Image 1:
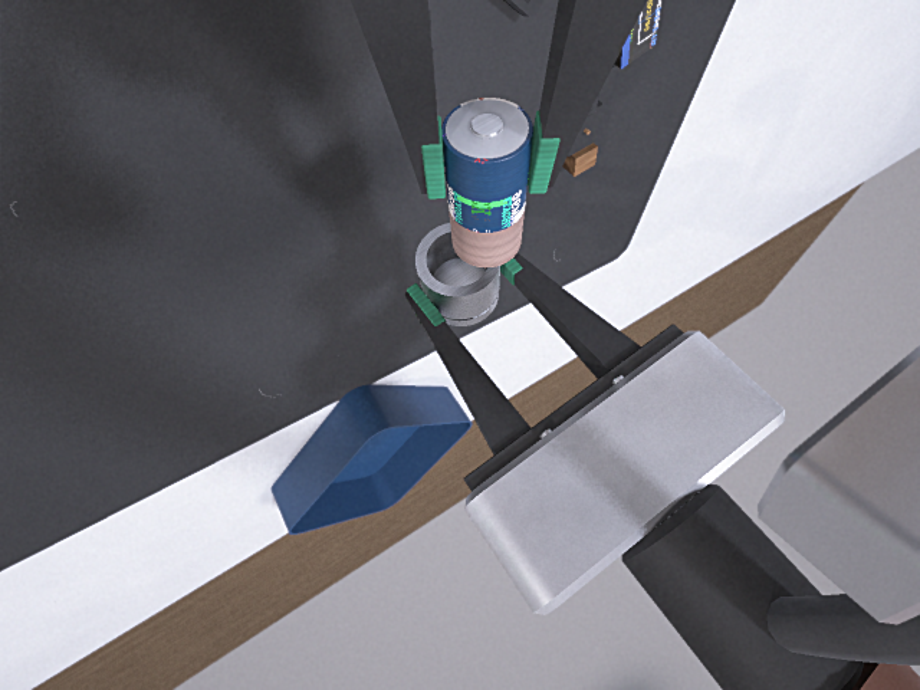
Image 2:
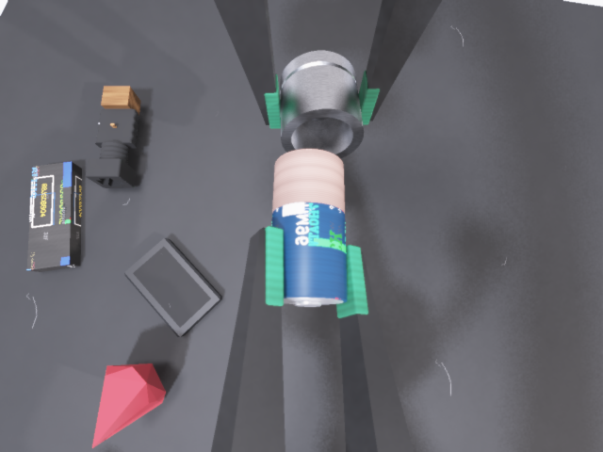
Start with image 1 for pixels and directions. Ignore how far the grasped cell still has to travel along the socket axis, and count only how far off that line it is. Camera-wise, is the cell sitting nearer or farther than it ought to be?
nearer
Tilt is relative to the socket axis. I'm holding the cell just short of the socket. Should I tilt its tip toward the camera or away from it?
Away from the camera.
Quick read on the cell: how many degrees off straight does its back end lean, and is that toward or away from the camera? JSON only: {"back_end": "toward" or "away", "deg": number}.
{"back_end": "away", "deg": 5}
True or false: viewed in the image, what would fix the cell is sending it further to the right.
False
